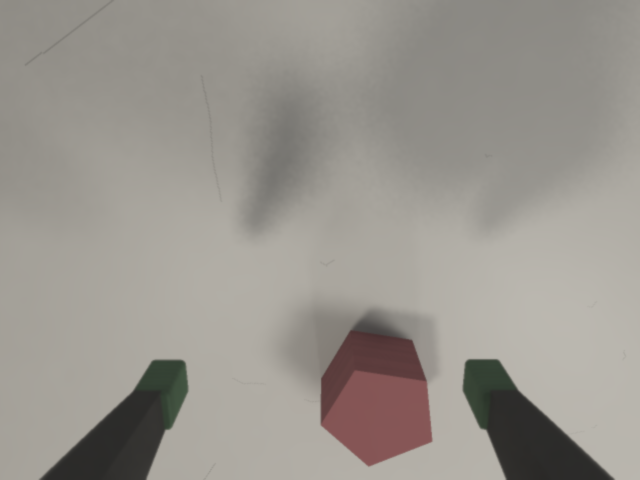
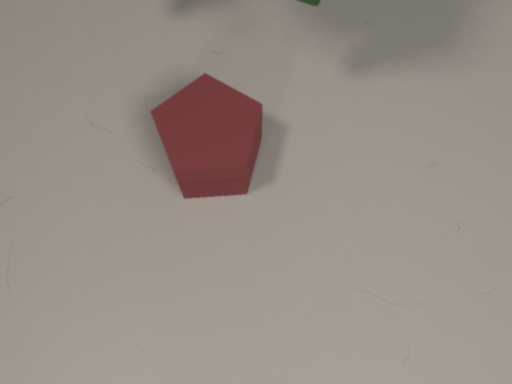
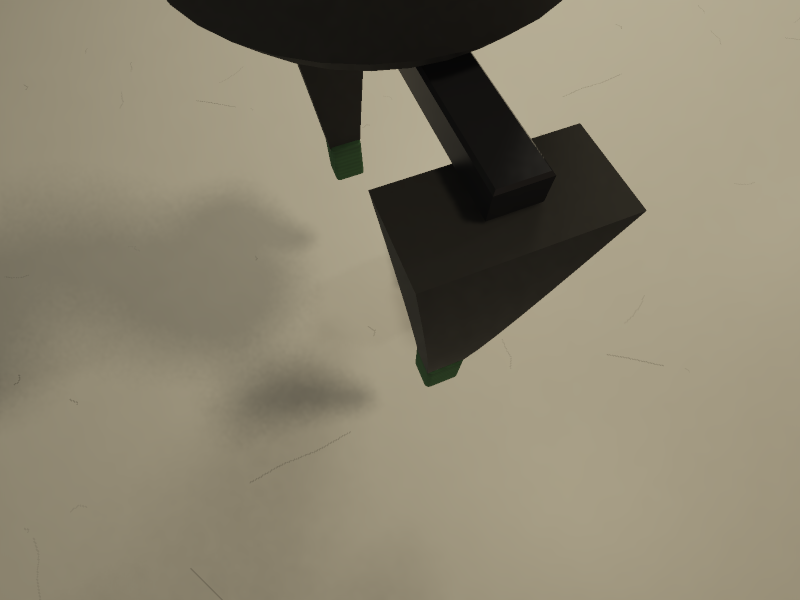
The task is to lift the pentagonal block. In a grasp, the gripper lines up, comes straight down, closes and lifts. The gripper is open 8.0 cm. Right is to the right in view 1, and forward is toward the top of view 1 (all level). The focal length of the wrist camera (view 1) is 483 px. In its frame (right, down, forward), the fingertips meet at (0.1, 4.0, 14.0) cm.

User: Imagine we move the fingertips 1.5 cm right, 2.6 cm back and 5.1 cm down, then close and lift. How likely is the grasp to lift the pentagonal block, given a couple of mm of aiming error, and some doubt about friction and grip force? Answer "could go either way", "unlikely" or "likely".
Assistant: likely

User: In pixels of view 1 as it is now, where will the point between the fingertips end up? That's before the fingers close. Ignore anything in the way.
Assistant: (360, 361)

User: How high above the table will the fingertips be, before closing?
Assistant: 1.9 cm

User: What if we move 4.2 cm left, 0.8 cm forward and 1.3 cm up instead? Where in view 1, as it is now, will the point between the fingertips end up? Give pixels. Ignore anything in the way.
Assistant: (165, 376)

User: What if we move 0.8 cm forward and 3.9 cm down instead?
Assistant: (324, 296)

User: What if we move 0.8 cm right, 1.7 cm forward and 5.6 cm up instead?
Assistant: (373, 473)
